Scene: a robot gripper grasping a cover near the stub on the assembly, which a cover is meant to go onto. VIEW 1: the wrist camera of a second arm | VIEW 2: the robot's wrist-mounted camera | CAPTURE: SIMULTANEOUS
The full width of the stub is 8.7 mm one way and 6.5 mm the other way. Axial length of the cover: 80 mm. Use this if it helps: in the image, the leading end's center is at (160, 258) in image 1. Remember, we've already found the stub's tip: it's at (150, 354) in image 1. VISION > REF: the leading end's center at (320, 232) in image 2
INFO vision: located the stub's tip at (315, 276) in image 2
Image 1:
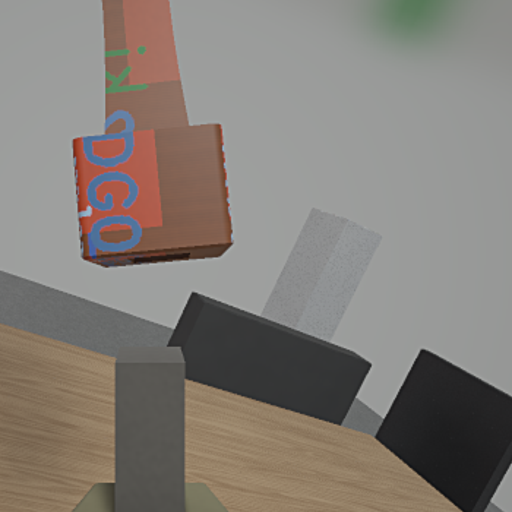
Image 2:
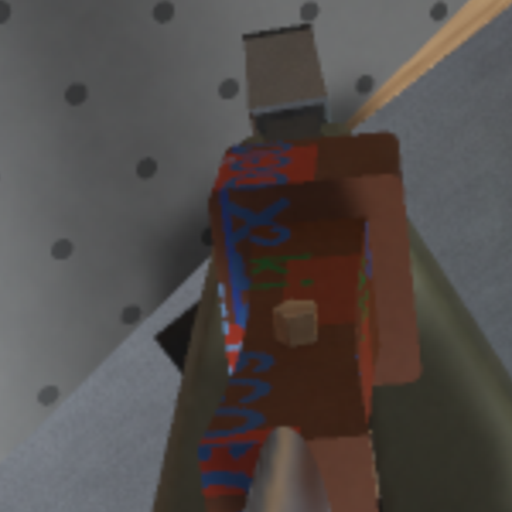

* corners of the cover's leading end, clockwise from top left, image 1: (79, 259), (235, 245), (221, 257), (103, 268)
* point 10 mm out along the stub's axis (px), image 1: (150, 254)
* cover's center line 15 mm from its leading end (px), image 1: (148, 132)
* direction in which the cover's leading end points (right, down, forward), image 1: [0.09, 0.99, -0.08]
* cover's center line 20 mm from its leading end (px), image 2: (312, 325)
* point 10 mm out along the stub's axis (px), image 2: (322, 324)
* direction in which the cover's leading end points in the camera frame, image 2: [0.06, -0.21, 0.98]
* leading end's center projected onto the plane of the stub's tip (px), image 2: (313, 192)
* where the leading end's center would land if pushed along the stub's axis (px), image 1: (160, 339)

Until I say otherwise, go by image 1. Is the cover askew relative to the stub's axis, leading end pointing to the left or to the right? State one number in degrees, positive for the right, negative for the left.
5

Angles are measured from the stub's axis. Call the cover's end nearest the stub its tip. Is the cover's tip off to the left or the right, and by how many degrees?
The right, 5°

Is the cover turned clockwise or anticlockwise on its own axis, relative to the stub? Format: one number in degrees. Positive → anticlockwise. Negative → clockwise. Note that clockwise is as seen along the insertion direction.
-3

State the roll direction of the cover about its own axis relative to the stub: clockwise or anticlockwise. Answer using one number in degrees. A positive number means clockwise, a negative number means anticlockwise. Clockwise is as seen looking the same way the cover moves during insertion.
3

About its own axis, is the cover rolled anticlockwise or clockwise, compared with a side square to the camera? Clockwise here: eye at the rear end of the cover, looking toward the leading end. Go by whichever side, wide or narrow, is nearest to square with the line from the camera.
clockwise

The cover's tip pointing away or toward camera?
toward

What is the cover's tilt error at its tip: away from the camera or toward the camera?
The tip is off by 5° toward the camera.

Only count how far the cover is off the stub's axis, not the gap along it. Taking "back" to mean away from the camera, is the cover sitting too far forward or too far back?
too far back

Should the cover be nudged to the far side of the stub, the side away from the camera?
No
